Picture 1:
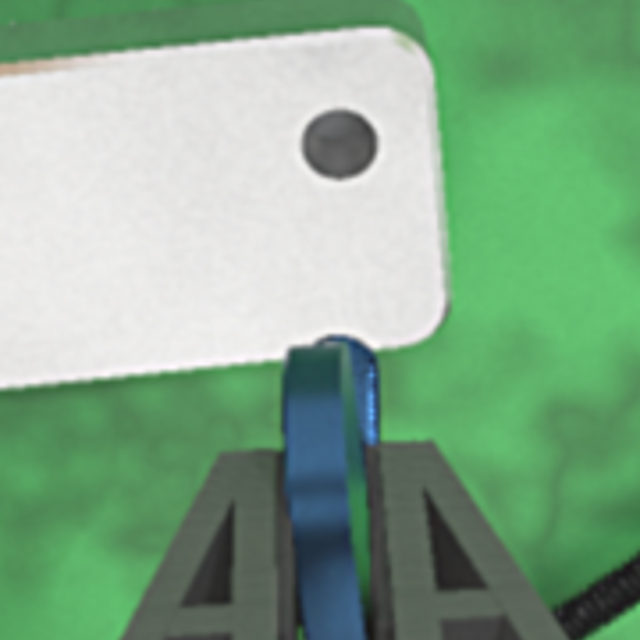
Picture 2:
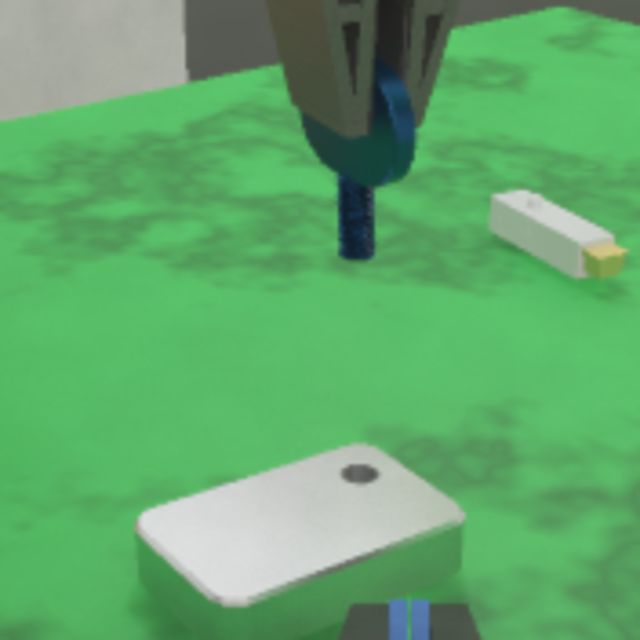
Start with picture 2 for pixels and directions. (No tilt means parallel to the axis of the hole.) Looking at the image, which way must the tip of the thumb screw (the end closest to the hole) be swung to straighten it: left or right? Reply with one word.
left
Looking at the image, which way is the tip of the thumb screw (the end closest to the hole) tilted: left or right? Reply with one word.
right
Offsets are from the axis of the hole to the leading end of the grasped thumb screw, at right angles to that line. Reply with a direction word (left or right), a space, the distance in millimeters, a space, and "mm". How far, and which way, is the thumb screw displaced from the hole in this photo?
left 1 mm
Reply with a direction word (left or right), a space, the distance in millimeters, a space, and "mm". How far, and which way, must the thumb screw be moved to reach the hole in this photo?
right 1 mm
